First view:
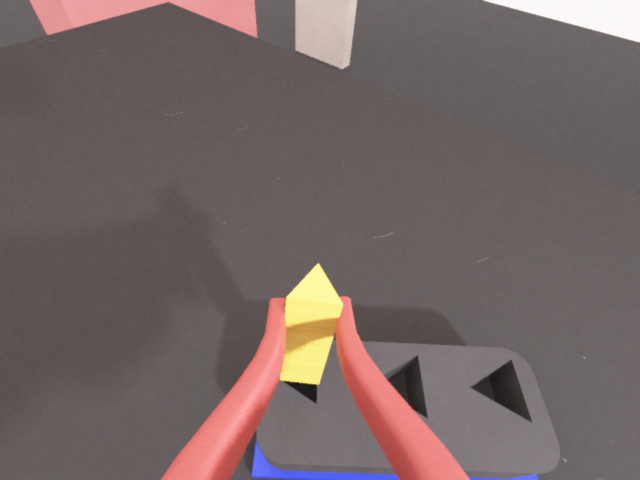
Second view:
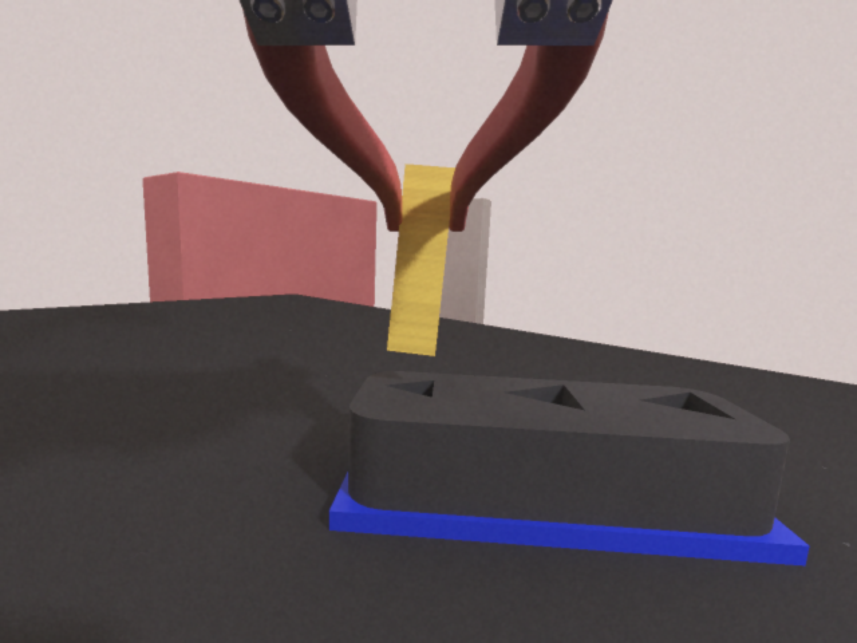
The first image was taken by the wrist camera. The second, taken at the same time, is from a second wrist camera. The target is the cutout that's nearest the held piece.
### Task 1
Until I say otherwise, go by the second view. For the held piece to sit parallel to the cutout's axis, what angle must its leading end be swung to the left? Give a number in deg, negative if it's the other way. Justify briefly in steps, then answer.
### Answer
Leading end at [412, 351]
50 mm back along its center line: [427, 208]
If it were straight, that would be at [418, 206]
The difference has a component of 9.0 px to the right
At about 2.93 px/mm, that's 9.0 / 2.93 = 3.1 mm
Its back end leans asin(3.1 / 50) = 4° that way, so its leading end points to the left
So: -4
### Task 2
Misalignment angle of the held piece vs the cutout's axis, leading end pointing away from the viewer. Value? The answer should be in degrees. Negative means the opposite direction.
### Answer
-4
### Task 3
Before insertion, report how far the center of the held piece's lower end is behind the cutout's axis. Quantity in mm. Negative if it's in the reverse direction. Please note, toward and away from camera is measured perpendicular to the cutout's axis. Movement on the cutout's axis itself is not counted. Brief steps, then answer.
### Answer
The second view: leading end at [412, 351], cutout at [416, 387]
The first view: leading end at [300, 371], cutout at [304, 379]
Let g be the gap along the axis, d the offset away from the second view's camera, and s the offset to the right in the second view
s ≈ -2.0 mm
In the second view it looks 12.7 mm out along the axis: 0.95 g + 0.3 d = 12.7
In the first view it looks 3.4 mm out along the axis: 0.29 g + 0.95 d + 0.09 s = 3.4
Solving: g = 13.5 mm, d = -0.3 mm
So: -0.3
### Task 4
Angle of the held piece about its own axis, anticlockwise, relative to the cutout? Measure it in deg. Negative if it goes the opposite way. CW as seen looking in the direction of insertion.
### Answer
+27
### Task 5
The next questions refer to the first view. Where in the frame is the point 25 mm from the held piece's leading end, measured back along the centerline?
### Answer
[305, 345]
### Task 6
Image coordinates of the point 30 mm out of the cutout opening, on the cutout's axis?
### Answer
[306, 356]
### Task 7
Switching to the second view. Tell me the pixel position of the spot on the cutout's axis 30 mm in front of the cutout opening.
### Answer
[420, 305]
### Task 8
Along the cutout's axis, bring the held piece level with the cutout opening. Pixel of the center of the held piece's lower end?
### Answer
[411, 387]
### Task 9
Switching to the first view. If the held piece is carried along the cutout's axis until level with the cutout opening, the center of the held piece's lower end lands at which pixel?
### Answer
[300, 380]
